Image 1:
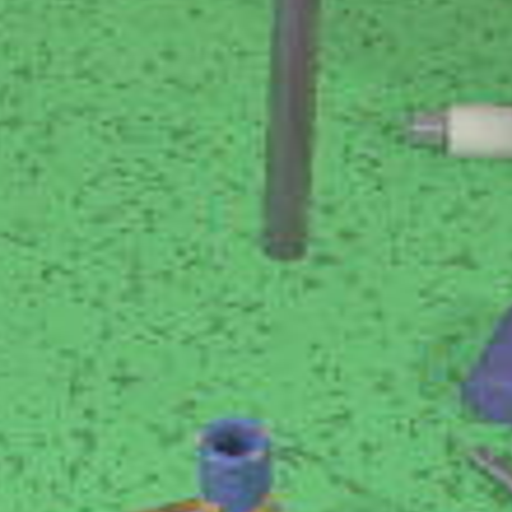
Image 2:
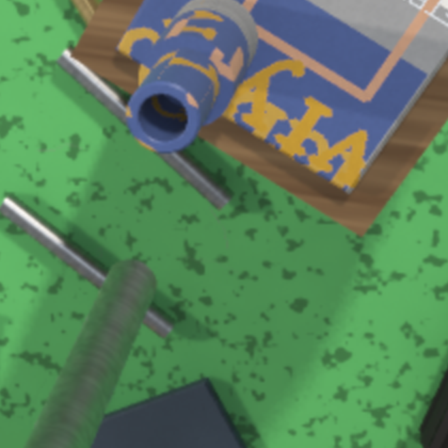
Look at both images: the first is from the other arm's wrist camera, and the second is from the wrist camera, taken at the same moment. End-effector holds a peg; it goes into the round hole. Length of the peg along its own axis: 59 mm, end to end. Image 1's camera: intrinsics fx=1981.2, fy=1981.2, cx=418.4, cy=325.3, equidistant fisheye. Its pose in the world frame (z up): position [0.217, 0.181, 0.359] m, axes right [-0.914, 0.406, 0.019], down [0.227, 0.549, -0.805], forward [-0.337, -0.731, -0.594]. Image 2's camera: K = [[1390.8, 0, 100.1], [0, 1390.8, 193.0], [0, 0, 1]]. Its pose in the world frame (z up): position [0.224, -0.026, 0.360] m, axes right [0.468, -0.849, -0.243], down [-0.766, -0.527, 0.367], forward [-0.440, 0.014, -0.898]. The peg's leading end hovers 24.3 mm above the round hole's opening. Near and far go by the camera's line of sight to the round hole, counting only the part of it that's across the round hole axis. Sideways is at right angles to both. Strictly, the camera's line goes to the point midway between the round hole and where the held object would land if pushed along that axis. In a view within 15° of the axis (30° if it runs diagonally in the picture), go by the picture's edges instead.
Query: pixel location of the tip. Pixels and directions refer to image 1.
x=284, y=250
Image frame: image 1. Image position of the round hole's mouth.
x=233, y=438
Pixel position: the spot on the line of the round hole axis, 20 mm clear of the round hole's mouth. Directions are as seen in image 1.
x=227, y=324
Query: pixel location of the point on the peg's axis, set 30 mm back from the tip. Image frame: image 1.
x=294, y=53
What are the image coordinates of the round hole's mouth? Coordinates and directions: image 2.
x=162, y=118
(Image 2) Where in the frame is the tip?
x=132, y=281
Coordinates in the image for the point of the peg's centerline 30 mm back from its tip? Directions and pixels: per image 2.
x=70, y=419
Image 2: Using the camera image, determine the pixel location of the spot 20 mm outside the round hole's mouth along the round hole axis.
x=130, y=168
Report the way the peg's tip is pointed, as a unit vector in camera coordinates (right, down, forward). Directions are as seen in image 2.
[0.24, -0.45, 0.86]
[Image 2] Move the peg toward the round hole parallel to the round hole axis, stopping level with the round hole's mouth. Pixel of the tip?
x=170, y=209
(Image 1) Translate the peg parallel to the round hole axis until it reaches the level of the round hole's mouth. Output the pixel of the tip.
x=288, y=388
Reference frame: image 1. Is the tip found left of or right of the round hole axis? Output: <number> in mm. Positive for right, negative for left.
8.2
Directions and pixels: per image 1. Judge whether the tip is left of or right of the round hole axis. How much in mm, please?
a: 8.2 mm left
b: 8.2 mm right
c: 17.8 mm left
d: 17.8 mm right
b
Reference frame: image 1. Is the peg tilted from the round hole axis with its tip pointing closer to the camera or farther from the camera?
closer
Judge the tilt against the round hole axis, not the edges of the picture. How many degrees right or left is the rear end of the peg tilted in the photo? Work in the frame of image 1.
3° right.
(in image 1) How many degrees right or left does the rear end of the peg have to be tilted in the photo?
3° left.
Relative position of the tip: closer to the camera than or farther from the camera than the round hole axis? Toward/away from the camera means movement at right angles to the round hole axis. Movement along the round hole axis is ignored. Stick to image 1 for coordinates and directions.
farther
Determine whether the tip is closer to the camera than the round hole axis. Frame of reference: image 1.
no
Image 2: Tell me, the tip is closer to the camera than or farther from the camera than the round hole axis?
farther
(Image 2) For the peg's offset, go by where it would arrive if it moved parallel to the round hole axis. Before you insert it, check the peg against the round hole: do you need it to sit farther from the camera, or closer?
Closer
